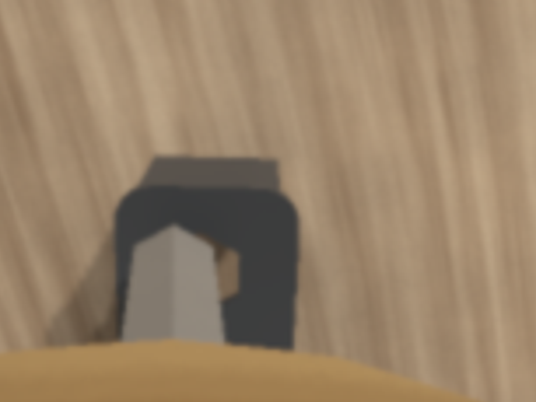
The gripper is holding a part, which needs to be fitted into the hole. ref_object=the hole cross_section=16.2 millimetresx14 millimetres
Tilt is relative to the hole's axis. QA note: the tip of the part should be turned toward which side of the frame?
Right

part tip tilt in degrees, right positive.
-5.0

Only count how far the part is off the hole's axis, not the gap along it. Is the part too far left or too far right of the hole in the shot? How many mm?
Left, 4.8 mm

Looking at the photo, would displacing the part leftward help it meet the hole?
No

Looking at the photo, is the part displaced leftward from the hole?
Yes

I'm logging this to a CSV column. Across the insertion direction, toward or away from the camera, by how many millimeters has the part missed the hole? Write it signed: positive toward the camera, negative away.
4.1

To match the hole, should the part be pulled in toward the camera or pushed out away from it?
Pushed out
